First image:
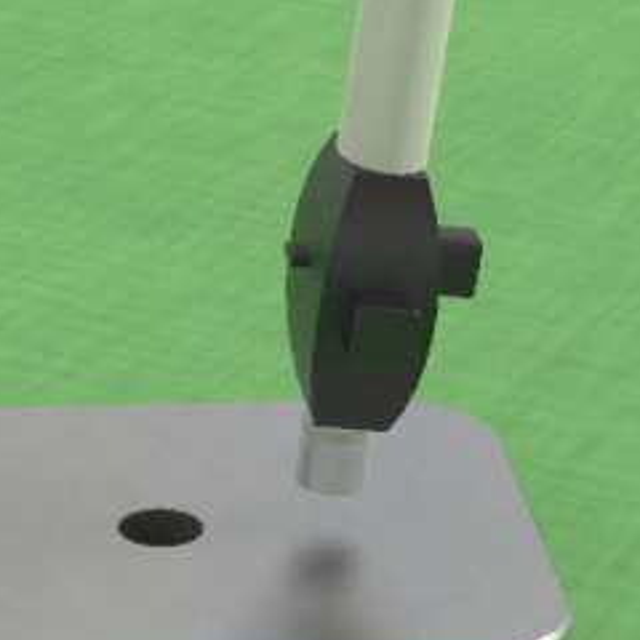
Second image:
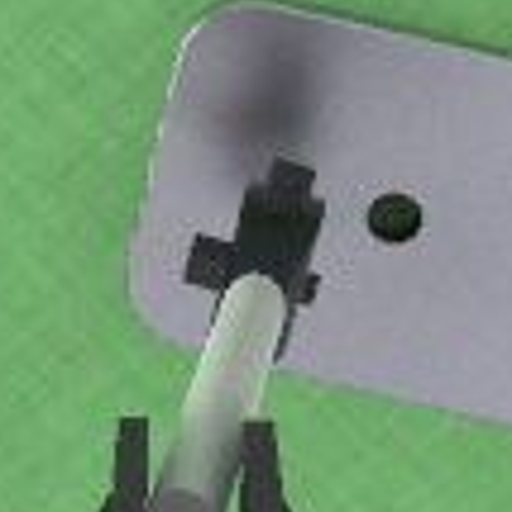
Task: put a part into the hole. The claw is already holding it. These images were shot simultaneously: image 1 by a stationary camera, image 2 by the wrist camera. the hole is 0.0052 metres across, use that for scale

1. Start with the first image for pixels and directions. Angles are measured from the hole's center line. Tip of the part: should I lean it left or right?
Right.
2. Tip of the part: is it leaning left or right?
Left.
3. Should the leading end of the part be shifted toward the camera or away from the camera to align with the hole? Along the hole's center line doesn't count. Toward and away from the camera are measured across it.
toward
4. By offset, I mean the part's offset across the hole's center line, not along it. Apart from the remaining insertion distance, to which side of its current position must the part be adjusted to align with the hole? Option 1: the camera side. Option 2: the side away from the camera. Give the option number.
1
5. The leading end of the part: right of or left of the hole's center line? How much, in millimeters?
10.5 mm right
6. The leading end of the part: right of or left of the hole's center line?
right
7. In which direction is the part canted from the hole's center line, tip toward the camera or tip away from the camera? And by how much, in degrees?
3° toward
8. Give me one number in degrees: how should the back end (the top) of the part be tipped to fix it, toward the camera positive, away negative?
+3°
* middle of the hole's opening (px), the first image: (160, 527)
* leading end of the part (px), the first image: (327, 482)
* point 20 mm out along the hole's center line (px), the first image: (164, 230)
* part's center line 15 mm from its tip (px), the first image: (364, 257)
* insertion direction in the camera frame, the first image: [-0.02, 0.88, 0.47]
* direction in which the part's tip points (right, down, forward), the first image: [-0.14, 0.90, 0.42]
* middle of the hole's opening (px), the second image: (394, 218)
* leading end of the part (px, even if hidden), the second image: (287, 206)
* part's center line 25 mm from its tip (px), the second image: (246, 330)
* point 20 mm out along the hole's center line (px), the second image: (403, 314)
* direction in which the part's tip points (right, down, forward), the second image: [0.20, -0.30, 0.93]
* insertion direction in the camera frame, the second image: [0.07, -0.29, 0.95]
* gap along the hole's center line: 2.8 mm
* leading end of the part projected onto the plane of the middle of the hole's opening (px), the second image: (287, 194)
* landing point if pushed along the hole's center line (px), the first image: (326, 522)
